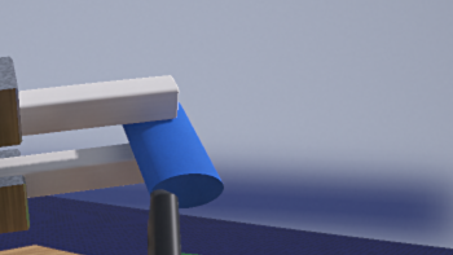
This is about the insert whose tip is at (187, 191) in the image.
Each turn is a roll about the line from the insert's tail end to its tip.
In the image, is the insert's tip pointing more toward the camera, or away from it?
Toward

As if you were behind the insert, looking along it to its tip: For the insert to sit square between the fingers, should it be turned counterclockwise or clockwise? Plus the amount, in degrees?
Clockwise, 6.8 deg

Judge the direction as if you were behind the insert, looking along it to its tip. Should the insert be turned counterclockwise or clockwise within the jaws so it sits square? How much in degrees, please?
Clockwise, 6.8 deg

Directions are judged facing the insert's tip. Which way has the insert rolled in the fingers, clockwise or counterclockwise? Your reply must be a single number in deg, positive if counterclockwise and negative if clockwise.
-6.8
